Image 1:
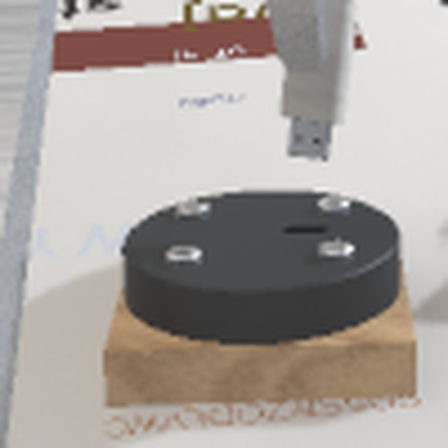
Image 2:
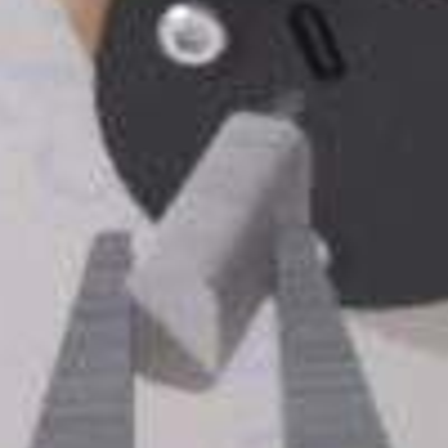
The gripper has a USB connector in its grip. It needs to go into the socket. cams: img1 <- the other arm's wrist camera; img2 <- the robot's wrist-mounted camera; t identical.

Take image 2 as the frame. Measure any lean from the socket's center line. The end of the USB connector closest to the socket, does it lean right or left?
It leans right.
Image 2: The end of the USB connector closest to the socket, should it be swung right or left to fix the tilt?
It should be swung left.
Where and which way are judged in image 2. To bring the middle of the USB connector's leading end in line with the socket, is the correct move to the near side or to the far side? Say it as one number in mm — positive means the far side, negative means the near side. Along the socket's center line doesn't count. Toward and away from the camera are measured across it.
0.2
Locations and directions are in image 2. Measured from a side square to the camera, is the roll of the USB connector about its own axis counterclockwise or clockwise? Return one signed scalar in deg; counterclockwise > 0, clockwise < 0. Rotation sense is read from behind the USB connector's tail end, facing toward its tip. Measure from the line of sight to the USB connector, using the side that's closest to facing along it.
25
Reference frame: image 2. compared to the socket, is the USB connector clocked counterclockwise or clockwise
clockwise
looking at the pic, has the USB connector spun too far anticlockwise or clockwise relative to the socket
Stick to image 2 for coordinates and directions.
clockwise
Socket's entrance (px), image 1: (305,229)
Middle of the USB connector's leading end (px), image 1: (307,157)
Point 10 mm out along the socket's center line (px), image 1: (304,178)
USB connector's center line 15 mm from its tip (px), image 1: (316,77)
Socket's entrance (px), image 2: (317,44)
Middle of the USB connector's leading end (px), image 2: (295,129)
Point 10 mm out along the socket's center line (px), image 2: (312,107)
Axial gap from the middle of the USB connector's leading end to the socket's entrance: 13.7 mm
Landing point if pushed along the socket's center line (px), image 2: (302,41)
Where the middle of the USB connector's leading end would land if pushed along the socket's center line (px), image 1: (309,227)
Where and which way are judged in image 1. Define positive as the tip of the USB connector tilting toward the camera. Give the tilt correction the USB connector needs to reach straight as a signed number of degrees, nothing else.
-14
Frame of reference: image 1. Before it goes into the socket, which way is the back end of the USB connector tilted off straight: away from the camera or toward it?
The back end is tilted 14° away from the camera.
